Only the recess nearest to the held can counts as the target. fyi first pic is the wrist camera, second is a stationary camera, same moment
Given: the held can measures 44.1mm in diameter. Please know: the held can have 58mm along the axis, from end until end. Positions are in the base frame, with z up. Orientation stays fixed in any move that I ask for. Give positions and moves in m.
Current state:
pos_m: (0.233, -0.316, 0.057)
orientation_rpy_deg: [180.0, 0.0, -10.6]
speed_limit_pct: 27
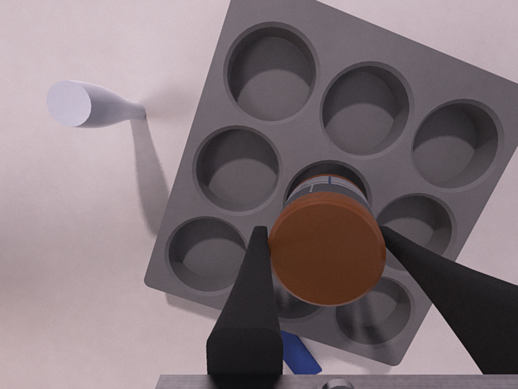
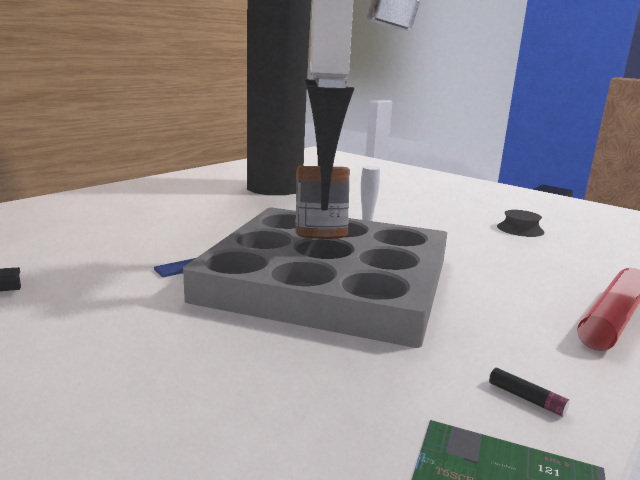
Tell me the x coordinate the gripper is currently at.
0.233
